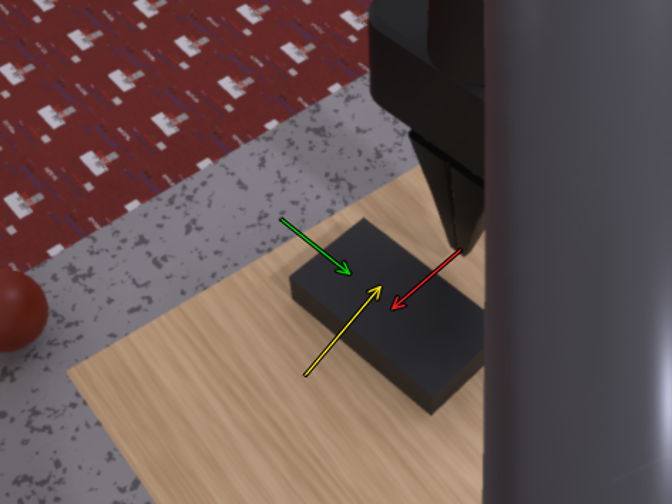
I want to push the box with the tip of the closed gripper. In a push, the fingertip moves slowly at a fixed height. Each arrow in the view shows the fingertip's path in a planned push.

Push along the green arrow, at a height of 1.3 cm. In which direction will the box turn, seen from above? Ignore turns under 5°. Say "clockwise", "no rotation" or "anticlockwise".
no rotation
